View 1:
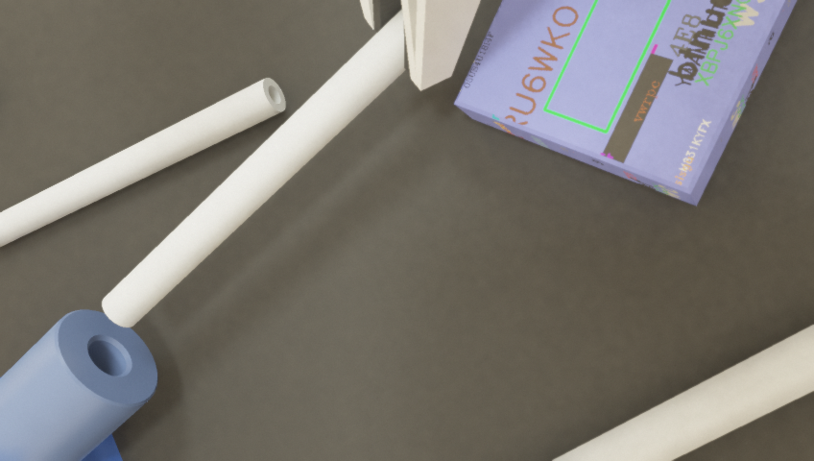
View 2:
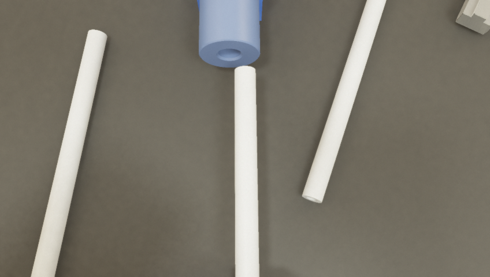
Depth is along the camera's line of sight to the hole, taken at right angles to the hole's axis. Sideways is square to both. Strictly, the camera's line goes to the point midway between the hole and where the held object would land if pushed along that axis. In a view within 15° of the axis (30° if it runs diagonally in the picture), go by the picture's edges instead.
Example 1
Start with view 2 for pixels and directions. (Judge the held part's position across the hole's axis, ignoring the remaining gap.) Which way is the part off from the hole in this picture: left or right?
right
